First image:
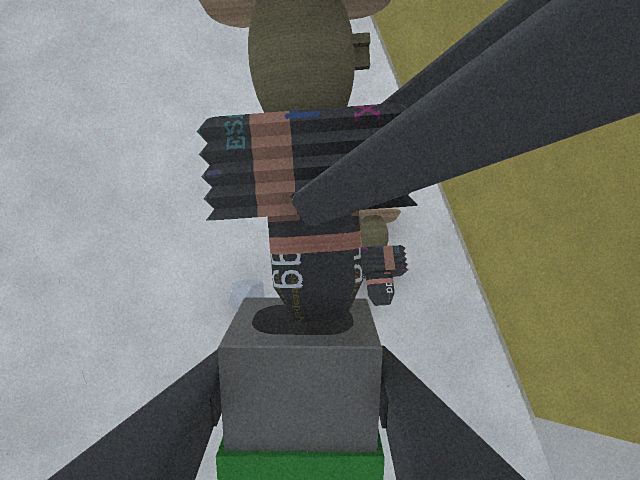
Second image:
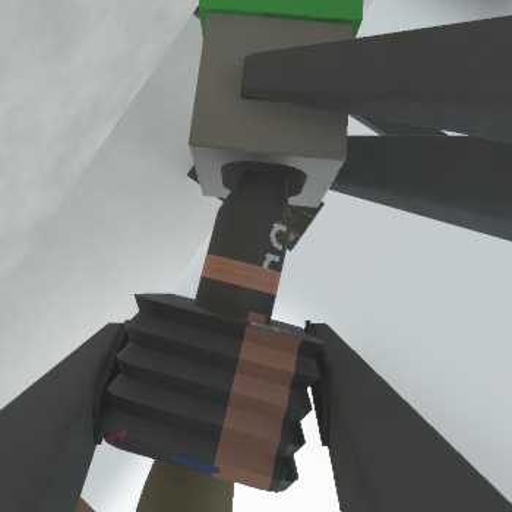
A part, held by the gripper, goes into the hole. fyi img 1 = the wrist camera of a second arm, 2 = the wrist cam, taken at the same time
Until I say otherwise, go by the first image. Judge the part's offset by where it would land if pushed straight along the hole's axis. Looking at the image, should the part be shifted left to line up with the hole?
Yes

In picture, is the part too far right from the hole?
Yes

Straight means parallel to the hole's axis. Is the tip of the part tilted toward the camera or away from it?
toward

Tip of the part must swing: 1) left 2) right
1

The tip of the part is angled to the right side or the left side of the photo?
It is angled to the right side.

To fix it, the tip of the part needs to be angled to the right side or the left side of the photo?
It needs to be angled to the left side.
